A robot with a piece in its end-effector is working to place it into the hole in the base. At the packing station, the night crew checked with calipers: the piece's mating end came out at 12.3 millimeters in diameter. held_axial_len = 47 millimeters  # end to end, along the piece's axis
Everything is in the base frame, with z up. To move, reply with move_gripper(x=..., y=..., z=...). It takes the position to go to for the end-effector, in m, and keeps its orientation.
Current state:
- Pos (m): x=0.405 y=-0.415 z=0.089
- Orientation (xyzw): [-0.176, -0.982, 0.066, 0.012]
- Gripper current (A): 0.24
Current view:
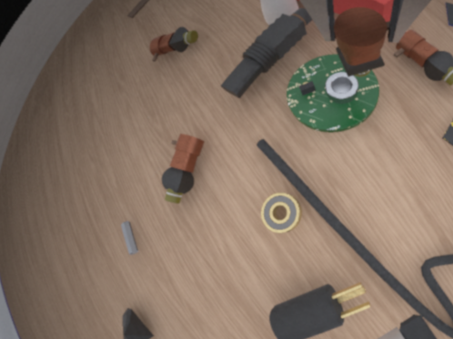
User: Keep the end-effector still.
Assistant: move_gripper(x=0.405, y=-0.415, z=0.089)
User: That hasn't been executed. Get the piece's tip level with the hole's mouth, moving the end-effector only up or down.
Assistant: move_gripper(x=0.405, y=-0.415, z=0.067)
